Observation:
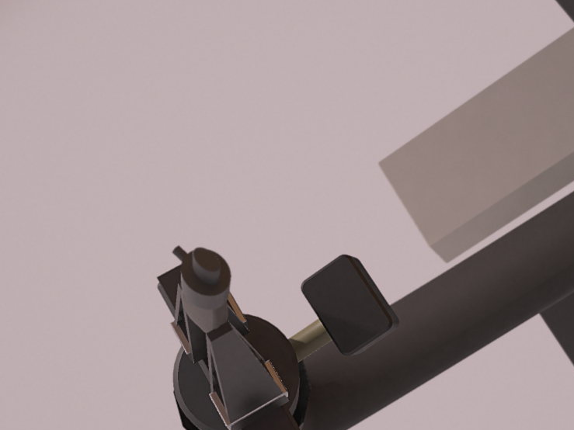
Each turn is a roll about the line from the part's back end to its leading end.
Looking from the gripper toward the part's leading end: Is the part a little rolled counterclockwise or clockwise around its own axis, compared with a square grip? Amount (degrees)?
17 degrees clockwise
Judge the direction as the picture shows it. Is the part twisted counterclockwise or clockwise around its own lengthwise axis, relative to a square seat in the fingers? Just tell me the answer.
counterclockwise
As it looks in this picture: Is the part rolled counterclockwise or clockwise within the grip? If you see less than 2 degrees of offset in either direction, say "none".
counterclockwise
